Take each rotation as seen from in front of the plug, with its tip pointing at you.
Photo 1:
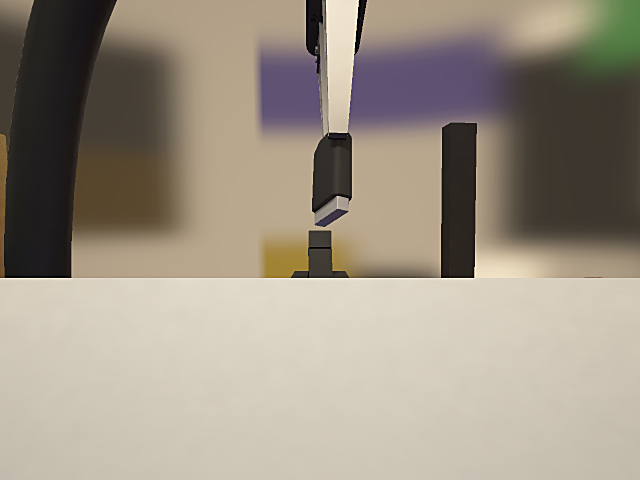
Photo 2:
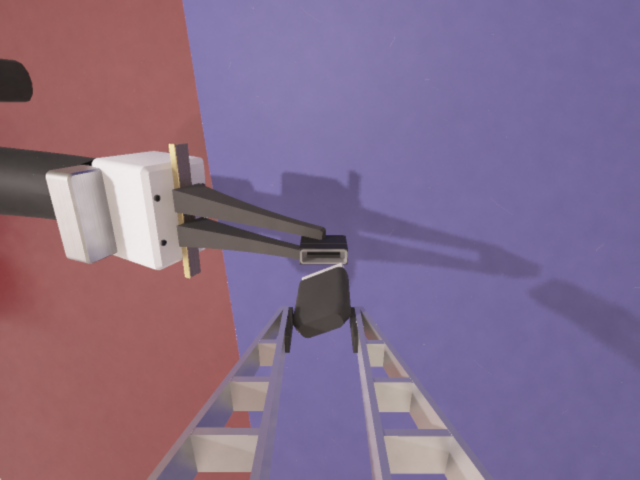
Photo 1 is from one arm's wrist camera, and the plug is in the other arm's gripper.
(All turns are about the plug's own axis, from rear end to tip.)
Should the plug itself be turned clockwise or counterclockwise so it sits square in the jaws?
counterclockwise

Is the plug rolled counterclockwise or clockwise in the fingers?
clockwise
